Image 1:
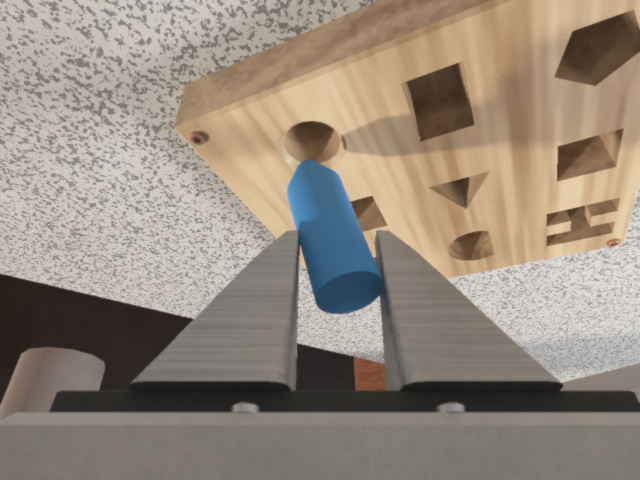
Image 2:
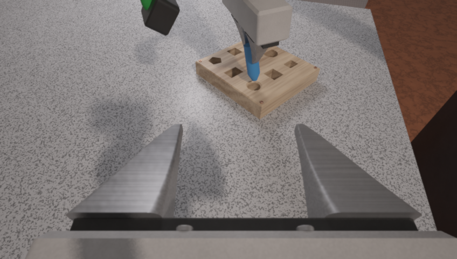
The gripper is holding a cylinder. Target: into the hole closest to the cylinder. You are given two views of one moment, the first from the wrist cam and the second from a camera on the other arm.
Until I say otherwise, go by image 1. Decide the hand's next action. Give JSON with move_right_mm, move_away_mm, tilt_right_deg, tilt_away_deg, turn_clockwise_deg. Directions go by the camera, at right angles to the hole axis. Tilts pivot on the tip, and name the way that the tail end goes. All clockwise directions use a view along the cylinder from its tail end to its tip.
{"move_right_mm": 1.3, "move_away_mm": 0.8, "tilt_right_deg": -13, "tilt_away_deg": 9, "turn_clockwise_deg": 0}
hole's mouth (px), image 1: [312, 147]
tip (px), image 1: [307, 169]
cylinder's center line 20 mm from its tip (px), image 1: [322, 212]
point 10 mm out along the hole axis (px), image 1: [311, 170]
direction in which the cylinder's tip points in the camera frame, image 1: [-0.23, -0.72, 0.66]
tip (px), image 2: [254, 79]
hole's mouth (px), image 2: [254, 85]
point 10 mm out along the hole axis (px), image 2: [254, 79]
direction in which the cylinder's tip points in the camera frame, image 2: [0.18, 0.78, 0.60]
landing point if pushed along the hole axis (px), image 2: [253, 86]
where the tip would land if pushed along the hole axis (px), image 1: [308, 145]
